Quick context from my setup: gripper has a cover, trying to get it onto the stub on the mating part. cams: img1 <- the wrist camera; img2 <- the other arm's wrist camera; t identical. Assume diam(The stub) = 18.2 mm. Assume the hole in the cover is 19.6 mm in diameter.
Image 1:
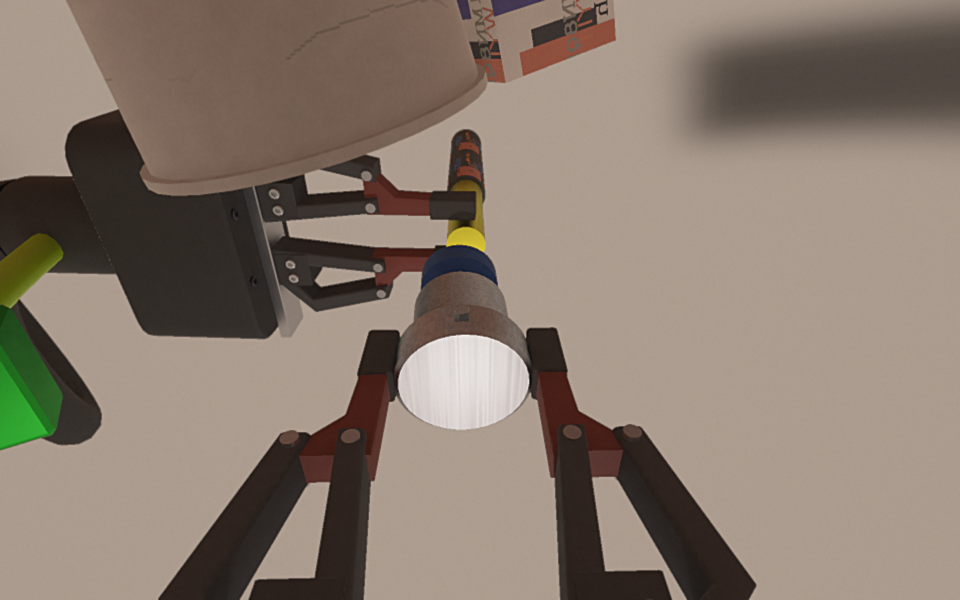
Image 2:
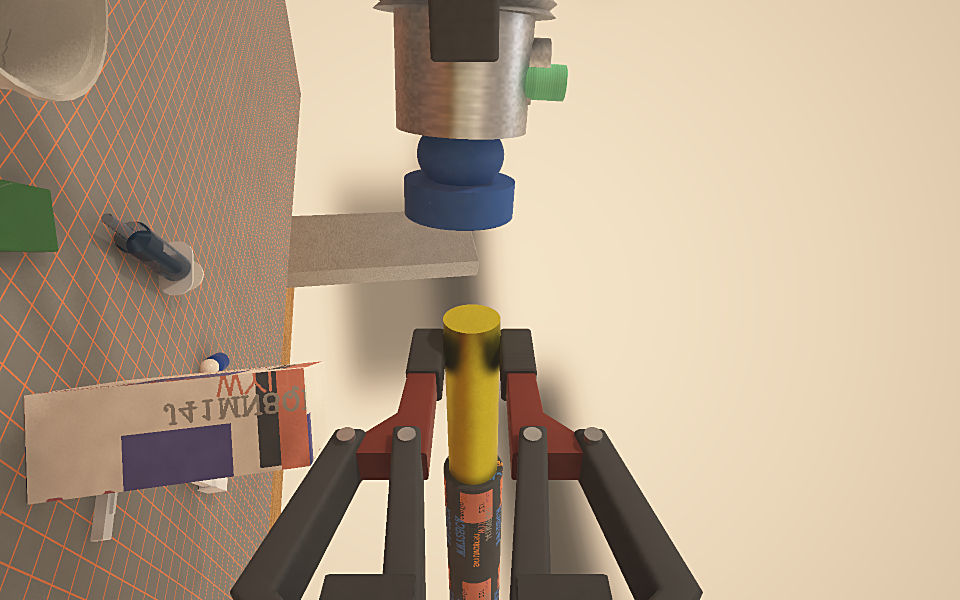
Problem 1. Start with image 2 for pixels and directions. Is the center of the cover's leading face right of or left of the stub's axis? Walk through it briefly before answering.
Leading end at (458, 214), stub at (471, 318)
Gap along the axis ≈ 35.1 mm
Pushed straight on, it lands at (461, 322)
Its miss has a component of 10.8 px left
Scale that way ≈ 3.19 px/mm
Offset = 10.8 / 3.19 = 3.4 mm
Answer: left

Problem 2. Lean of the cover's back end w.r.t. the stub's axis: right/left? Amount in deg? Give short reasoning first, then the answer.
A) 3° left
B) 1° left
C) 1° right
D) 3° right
Leading end at (458, 214)
30 mm back along its center line: (462, 98)
If it were straight, that would be at (456, 98)
The difference has a component of 5.9 px right
At about 3.99 px/mm, that's 5.9 / 3.99 = 1.5 mm
Its back end leans asin(1.5 / 30) = 3° that way, so its leading end points left
Answer: D

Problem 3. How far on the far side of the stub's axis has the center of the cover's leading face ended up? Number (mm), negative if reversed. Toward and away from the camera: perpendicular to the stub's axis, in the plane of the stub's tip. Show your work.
Image 2: leading end at (458, 214), stub at (471, 318)
Image 1: leading end at (459, 277), stub at (466, 245)
Let g be the gap along the axis, d the offset away from image 2's camera, and s the offset to the right in image 2
s ≈ -3.4 mm
In image 2 it looks 28.9 mm out along the axis: 0.86 g + 0.5 d + 0.01 s = 28.9
In image 1 it looks -2.8 mm across the axis (right is positive): 1.0 d + 0.05 s = -2.8
Solving: g = 35.2 mm, d = -2.6 mm
Answer: -2.6

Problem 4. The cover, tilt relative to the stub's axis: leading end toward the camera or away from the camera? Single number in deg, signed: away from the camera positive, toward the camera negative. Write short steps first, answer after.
Leading end at (458, 214)
30 mm back along its center line: (462, 98)
If it were straight, that would be at (456, 98)
The difference has a component of 0.5 px away from the camera
At about 0.48 px/mm, that's 0.5 / 0.48 = 1.0 mm
Its back end leans asin(1.0 / 30) = 2° that way, so its leading end points toward the camera
Answer: -2
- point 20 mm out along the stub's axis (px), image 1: (465, 266)
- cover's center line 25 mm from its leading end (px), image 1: (460, 314)
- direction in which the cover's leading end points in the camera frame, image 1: [-0.06, -0.58, 0.82]
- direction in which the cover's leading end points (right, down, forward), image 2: [-0.05, 0.90, 0.44]
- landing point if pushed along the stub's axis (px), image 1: (459, 239)
